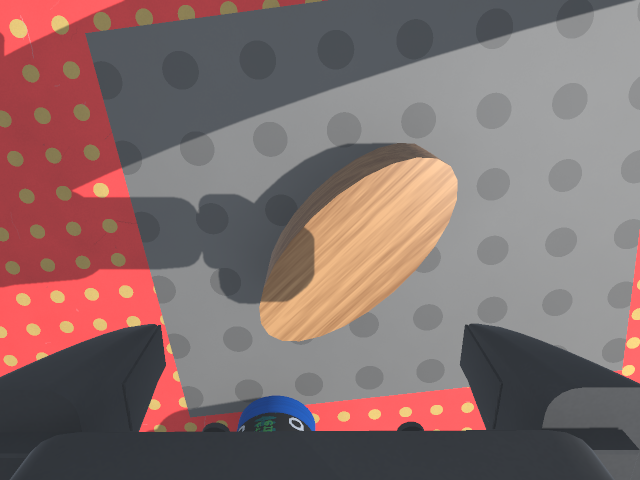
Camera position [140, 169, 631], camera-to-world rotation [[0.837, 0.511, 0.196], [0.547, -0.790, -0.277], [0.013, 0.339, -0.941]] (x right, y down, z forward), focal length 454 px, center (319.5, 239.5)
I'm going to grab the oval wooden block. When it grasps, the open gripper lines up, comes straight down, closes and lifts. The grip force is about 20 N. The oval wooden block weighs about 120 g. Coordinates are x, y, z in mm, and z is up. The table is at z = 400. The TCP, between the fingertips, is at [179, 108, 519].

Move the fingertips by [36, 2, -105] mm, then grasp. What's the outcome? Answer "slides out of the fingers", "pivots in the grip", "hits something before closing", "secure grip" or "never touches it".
hits something before closing

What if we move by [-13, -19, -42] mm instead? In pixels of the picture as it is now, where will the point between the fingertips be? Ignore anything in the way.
[258, 303]

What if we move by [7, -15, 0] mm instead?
[307, 392]

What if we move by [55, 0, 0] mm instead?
[463, 428]

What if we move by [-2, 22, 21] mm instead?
[356, 323]

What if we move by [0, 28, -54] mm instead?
[354, 212]

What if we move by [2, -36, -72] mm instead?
[275, 316]

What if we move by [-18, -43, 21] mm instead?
[166, 478]

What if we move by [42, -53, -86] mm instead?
[326, 363]
